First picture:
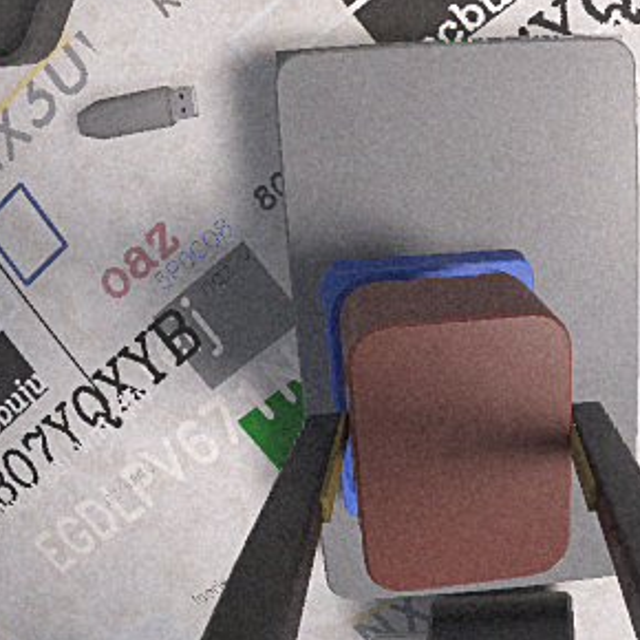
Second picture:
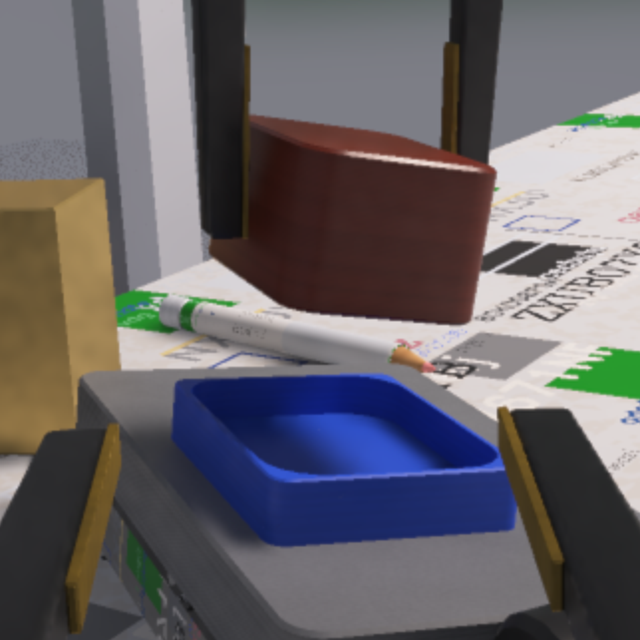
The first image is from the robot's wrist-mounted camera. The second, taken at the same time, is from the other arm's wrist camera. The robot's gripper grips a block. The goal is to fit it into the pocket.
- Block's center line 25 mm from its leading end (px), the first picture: [463, 454]
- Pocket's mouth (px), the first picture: [435, 395]
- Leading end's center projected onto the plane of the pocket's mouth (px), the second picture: [324, 407]
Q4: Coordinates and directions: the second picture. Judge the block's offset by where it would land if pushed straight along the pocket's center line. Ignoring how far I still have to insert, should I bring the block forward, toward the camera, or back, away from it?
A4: I should bring it forward.
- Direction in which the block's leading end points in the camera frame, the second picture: [-0.16, 0.98, 0.11]
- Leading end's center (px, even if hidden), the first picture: [441, 401]
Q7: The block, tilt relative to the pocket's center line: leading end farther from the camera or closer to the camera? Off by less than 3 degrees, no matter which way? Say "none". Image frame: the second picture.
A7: none
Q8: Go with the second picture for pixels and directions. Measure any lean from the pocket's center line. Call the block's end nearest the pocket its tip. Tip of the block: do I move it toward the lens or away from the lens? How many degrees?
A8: Away from the lens, 2°
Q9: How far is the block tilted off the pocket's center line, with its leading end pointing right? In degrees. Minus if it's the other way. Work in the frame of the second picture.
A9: -5
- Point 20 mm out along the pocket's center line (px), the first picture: [440, 430]
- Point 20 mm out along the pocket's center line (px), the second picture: [346, 313]
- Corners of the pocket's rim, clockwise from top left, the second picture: [178, 380], [383, 374], [518, 465], [278, 478]
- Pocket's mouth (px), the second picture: [337, 419]
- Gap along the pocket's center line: 23.1 mm
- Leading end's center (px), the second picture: [333, 287]
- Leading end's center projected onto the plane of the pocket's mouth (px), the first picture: [435, 363]
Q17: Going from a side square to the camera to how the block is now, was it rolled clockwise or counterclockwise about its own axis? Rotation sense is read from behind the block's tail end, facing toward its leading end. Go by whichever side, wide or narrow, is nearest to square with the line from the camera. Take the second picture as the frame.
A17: Counterclockwise
